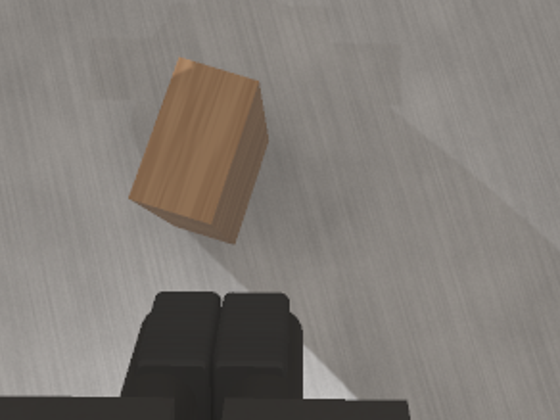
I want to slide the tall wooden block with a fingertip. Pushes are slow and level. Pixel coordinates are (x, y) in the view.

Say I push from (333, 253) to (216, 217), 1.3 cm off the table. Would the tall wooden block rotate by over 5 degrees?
Yes
